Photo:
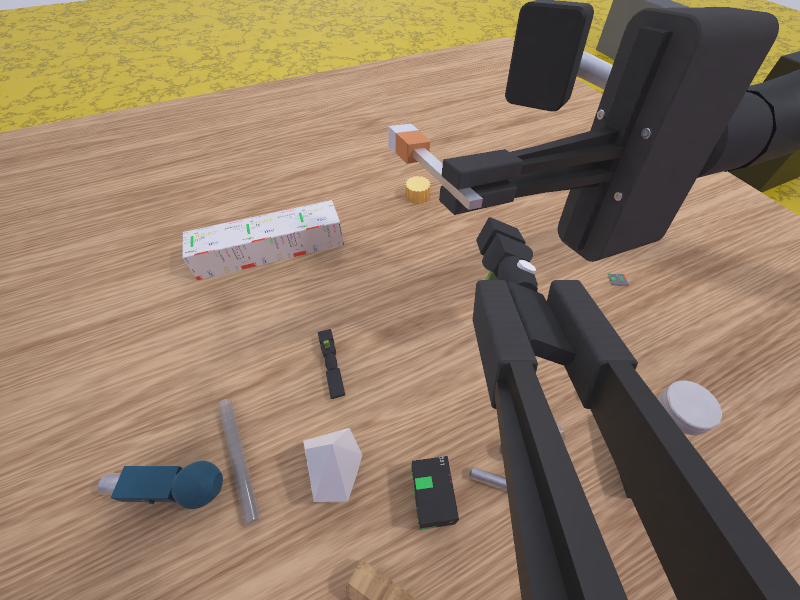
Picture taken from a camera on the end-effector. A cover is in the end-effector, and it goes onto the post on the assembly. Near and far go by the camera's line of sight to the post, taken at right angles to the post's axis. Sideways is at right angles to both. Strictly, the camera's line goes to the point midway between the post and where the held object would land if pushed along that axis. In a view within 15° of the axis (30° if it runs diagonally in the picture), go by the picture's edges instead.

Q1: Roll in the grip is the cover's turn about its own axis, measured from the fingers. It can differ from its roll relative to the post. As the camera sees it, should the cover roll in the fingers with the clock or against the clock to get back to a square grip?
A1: against the clock
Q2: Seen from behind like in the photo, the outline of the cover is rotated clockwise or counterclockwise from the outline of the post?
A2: clockwise
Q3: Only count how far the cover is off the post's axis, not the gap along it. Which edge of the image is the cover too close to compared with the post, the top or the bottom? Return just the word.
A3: bottom
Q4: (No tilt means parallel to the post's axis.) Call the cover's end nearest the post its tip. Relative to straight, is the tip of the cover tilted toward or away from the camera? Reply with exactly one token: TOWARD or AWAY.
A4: AWAY
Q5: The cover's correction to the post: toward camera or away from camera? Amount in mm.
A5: Away from camera, 1.4 mm.
